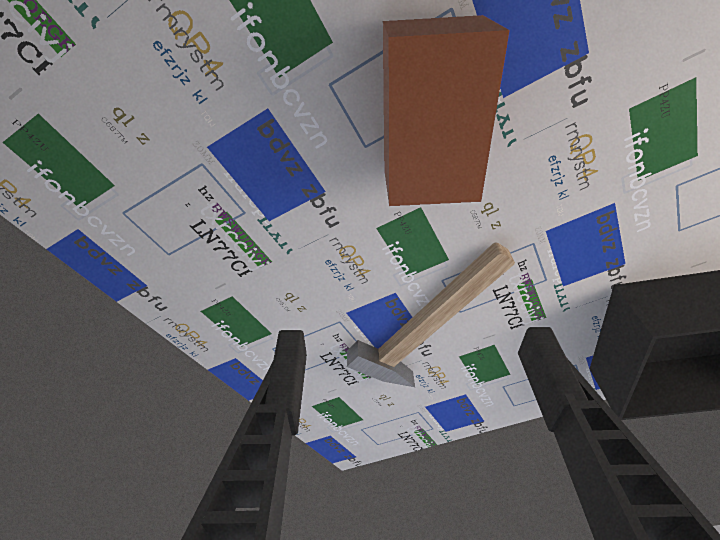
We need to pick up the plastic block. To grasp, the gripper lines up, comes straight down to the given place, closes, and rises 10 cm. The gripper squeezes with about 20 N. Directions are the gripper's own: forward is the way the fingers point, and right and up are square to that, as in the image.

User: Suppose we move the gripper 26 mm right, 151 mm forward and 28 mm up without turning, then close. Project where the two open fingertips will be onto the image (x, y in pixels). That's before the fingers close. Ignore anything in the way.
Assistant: (366, 123) and (496, 122)

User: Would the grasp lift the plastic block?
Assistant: Yes
